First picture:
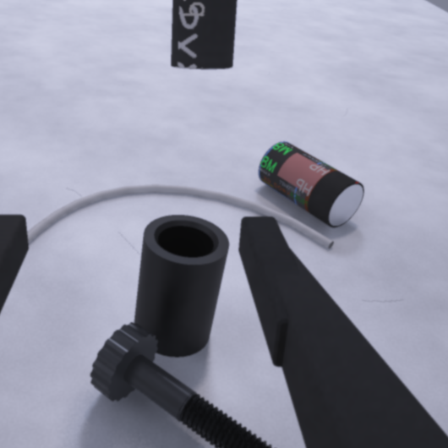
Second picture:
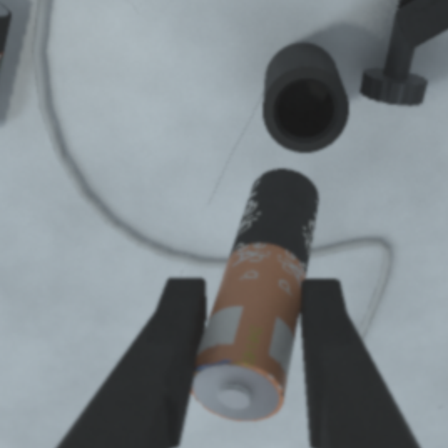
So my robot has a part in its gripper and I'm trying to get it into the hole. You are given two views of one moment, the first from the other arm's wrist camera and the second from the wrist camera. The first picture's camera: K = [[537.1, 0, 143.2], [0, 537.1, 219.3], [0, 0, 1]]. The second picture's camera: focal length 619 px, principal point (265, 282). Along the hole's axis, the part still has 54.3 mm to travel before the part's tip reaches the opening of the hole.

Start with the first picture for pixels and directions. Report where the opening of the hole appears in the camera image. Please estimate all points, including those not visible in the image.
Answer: (186, 238)
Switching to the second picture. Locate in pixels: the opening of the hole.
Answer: (305, 111)
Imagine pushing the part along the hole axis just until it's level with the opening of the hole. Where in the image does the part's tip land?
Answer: (283, 132)
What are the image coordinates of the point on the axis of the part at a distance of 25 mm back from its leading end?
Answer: (269, 257)
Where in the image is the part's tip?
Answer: (285, 197)
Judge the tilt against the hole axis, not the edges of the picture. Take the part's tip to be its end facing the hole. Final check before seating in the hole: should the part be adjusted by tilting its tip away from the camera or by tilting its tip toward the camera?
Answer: It should be adjusted by tilting its tip 10.1° away from the camera.
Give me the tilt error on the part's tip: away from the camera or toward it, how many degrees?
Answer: Toward the camera, 10.1°
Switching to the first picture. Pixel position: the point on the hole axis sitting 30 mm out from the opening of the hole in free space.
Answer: (199, 157)
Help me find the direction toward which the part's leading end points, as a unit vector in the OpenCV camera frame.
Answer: [-0.01, 0.94, 0.34]
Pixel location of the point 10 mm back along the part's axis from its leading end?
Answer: (203, 31)
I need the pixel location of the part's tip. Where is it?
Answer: (201, 67)
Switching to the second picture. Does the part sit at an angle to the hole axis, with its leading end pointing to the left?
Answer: No
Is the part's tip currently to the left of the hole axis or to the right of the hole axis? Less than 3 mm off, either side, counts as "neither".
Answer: Left
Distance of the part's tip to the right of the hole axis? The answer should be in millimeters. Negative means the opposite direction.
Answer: -8.1
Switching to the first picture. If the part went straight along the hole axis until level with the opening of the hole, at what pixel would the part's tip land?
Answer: (178, 220)
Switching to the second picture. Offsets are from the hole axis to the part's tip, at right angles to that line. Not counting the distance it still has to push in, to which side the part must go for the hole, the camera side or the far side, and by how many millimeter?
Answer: To the camera side, 6.5 mm.
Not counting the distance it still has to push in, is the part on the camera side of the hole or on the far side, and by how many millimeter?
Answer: On the far side, 6.5 mm.
